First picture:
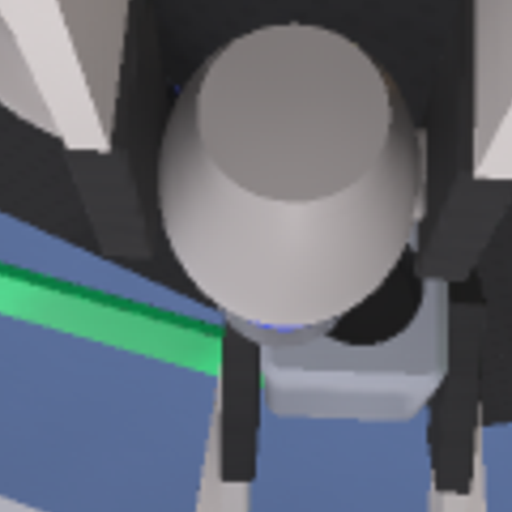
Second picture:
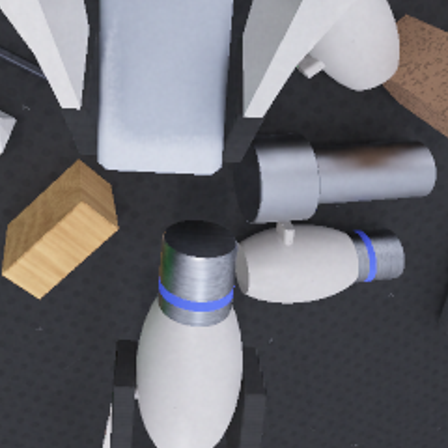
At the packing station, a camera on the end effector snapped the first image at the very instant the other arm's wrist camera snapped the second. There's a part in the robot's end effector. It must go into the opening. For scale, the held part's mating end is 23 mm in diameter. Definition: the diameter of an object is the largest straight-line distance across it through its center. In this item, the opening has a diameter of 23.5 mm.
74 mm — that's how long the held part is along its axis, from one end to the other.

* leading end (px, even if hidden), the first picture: [282, 280]
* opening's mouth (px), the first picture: [360, 282]
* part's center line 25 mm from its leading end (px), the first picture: [285, 236]
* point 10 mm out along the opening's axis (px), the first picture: [363, 269]
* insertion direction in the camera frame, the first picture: [0.02, 0.36, 0.93]
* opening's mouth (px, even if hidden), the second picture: [156, 151]
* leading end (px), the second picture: [200, 237]
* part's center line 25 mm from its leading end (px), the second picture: [193, 308]
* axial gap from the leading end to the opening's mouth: 24.7 mm
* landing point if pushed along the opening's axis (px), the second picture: [204, 160]
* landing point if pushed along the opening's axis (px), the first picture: [282, 310]

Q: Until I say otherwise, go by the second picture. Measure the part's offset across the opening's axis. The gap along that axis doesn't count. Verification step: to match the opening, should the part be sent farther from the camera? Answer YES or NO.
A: YES

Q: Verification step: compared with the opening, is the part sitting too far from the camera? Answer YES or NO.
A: NO

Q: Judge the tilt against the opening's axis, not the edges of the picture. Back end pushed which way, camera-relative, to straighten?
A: Toward the camera.

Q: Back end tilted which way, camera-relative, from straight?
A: Away from the camera.

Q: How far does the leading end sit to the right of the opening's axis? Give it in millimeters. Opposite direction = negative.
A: 14.4

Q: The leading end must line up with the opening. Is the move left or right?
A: left

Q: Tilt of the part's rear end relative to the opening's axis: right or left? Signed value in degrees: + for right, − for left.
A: -1

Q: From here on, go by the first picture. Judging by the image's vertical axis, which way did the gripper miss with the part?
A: Down

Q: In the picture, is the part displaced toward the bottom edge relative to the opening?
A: Yes
